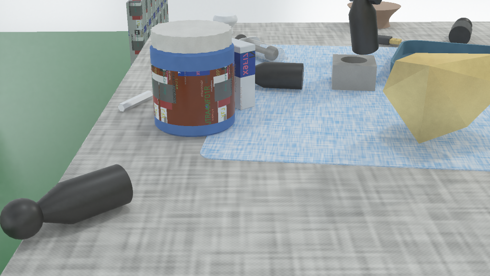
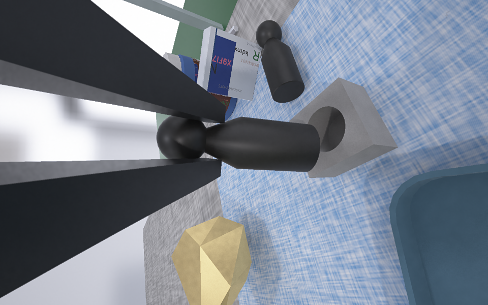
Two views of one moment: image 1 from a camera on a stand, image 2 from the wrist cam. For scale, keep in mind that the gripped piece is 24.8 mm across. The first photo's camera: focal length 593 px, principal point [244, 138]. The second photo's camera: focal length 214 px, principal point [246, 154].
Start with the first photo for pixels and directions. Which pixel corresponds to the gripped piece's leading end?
[365, 48]
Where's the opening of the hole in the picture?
[353, 59]
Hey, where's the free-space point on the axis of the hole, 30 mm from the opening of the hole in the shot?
[356, 28]
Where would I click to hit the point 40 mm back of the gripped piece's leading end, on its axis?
[361, 9]
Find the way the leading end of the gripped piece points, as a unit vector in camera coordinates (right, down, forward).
[0.20, 0.79, 0.58]
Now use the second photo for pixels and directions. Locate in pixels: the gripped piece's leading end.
[306, 148]
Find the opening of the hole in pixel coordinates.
[324, 129]
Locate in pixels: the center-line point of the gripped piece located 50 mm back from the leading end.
[209, 140]
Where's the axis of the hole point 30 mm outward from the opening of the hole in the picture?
[283, 122]
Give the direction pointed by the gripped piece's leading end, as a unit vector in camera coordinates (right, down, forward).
[0.96, 0.06, 0.26]
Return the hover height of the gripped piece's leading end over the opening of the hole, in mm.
12.8 mm
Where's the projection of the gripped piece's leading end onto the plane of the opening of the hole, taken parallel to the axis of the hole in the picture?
[322, 149]
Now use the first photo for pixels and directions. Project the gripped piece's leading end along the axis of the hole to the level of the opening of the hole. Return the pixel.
[364, 61]
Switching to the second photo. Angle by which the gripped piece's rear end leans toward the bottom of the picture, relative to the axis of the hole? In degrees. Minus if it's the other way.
1.3
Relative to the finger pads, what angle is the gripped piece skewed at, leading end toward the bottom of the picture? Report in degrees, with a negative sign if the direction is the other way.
0.0
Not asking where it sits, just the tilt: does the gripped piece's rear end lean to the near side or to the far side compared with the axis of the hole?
far side
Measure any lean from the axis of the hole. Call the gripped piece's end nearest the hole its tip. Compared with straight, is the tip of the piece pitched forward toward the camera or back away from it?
The tip is pitched forward toward the camera.
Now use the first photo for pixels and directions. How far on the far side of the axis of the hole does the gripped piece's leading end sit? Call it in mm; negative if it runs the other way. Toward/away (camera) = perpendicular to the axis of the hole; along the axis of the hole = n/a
-5.0
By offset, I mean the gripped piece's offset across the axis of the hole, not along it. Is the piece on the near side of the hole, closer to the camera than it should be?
Yes
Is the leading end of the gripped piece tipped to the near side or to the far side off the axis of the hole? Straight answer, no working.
far side
